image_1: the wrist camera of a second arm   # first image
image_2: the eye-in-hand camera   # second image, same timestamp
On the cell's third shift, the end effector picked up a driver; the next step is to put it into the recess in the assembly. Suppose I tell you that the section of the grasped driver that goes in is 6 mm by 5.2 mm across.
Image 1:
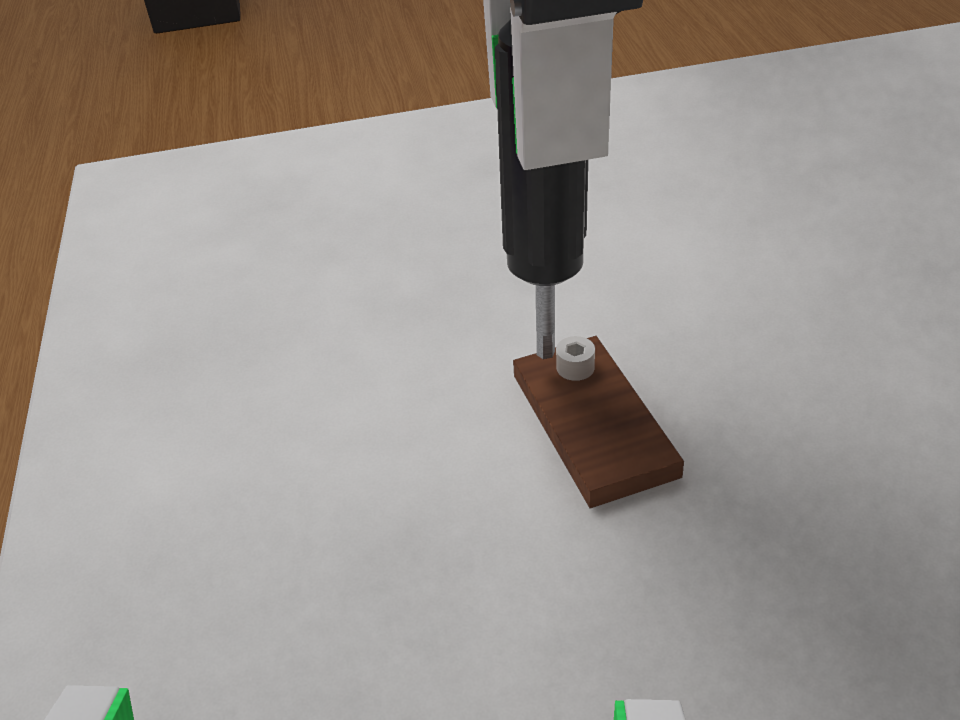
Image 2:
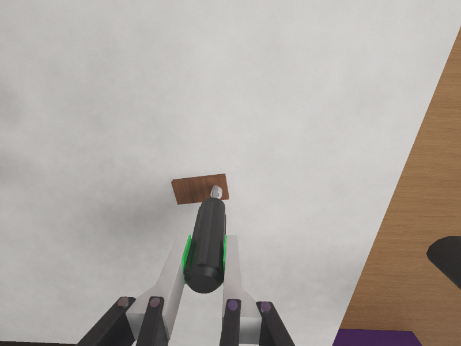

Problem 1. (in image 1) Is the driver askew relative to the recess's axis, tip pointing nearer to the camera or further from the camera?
Nearer

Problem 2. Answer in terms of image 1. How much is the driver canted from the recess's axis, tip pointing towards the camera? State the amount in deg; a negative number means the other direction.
2

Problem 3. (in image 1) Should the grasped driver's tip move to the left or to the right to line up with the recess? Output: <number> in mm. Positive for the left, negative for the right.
-10

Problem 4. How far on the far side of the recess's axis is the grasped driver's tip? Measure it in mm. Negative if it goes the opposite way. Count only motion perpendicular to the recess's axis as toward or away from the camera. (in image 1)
-3

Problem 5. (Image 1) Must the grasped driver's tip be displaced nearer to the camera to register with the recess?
No

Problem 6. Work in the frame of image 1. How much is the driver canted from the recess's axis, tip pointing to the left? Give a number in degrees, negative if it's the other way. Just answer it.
1

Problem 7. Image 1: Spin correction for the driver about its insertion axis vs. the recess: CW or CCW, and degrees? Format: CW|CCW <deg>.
CCW 8

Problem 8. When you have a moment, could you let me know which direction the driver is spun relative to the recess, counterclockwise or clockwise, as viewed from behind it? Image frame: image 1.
Clockwise
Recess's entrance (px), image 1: (575, 348)
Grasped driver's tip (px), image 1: (545, 354)
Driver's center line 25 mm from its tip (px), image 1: (545, 291)
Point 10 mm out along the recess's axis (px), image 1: (575, 325)
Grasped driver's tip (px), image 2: (215, 187)
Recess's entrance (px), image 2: (216, 194)
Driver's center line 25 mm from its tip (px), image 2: (214, 200)
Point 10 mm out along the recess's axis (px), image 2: (215, 199)
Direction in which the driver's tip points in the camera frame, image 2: [0.00, -0.44, 0.90]
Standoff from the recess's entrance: 0 mm
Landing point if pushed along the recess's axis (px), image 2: (215, 187)
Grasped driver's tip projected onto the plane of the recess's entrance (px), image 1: (545, 354)
